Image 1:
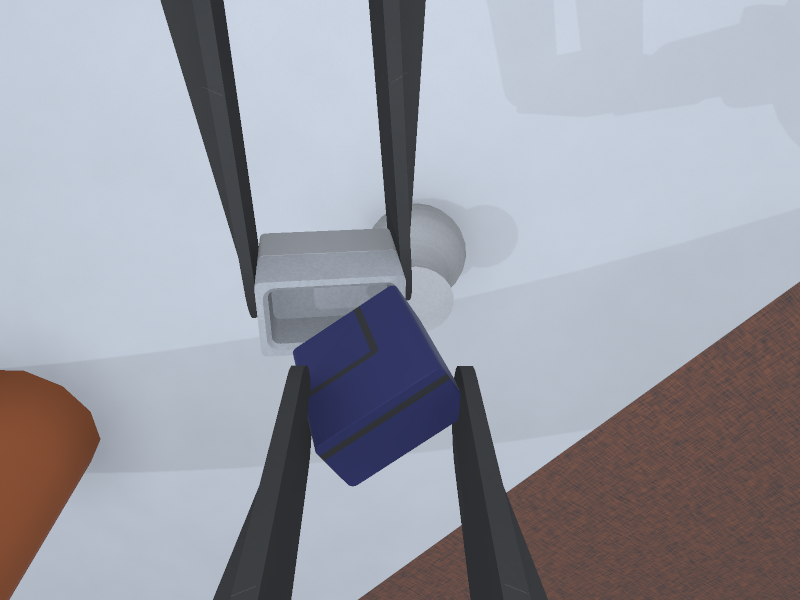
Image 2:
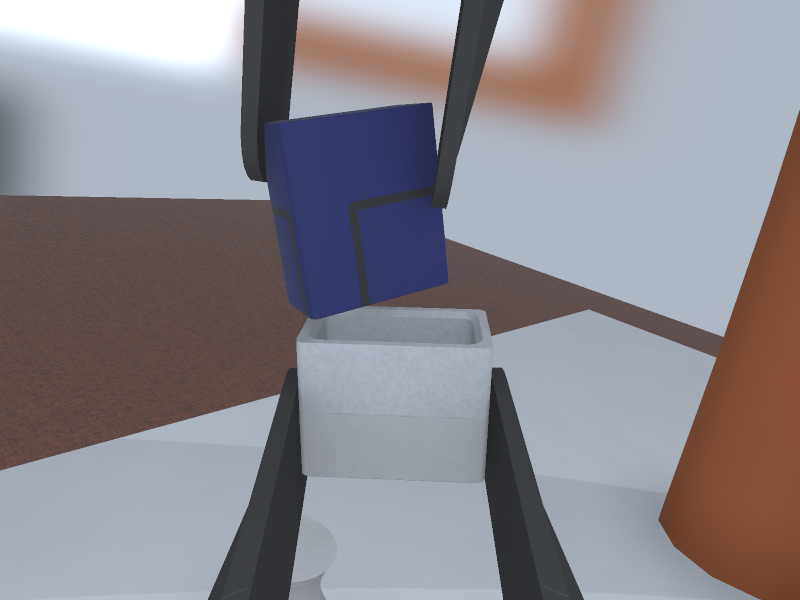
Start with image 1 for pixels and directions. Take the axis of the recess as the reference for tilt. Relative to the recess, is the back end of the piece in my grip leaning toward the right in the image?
Yes
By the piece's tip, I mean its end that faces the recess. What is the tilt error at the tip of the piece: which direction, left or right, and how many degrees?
Left, 7°
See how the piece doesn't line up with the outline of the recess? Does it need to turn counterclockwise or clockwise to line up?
clockwise
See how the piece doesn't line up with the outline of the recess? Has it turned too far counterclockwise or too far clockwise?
counterclockwise
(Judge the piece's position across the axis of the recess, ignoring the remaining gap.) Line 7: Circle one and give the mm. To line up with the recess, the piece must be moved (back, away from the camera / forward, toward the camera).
Forward, toward the camera, 3 mm
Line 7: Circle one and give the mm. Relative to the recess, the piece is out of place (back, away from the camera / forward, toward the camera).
Back, away from the camera, 3 mm
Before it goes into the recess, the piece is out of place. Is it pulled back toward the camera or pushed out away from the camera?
Pushed out
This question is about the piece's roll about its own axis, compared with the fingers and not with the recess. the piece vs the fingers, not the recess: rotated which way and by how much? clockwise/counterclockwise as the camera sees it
counterclockwise, 31°
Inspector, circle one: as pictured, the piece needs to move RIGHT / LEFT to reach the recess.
Left
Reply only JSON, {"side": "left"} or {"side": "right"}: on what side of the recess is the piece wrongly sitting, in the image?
{"side": "right"}
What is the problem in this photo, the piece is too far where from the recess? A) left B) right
B
